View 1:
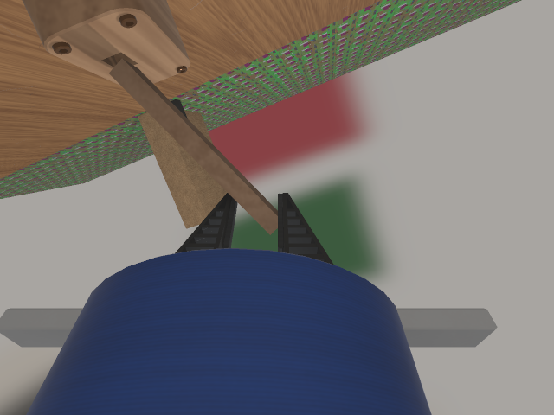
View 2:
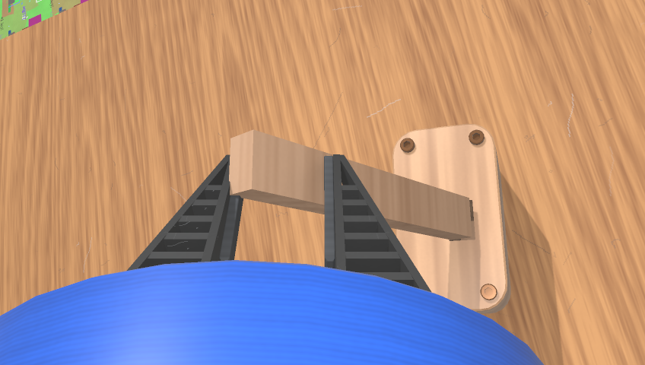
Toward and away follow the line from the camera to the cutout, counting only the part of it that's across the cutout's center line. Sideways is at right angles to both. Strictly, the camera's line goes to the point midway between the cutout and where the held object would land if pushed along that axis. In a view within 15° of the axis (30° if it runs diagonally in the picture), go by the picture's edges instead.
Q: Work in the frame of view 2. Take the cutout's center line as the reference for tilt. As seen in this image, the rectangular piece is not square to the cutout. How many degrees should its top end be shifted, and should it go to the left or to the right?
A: 24 degrees, to the right
